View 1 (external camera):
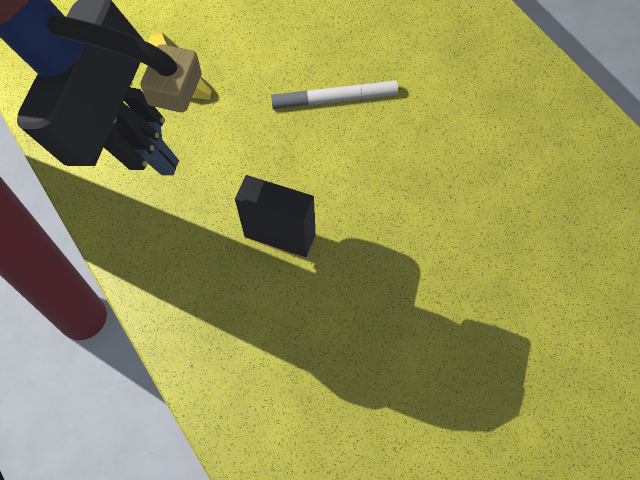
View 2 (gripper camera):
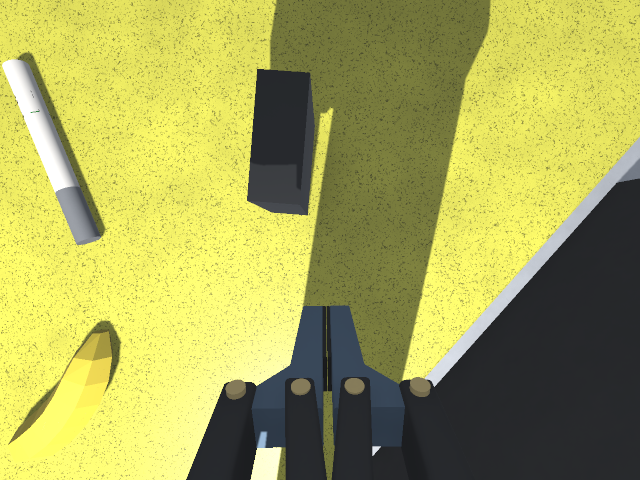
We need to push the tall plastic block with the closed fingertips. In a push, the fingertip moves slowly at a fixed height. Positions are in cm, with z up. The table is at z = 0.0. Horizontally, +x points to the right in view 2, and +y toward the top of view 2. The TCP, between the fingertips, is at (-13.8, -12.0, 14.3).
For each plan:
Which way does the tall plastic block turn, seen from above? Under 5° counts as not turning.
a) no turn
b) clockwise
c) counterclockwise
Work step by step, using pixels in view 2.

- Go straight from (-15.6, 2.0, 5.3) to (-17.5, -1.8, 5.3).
Center of mass: (287, 156)
Path: (296, 51) to (264, 116)
Looking along the push, its line passes 2.1 cm right of the center of mass.
Pushing on the right turns it counterclockwise.
Answer: c
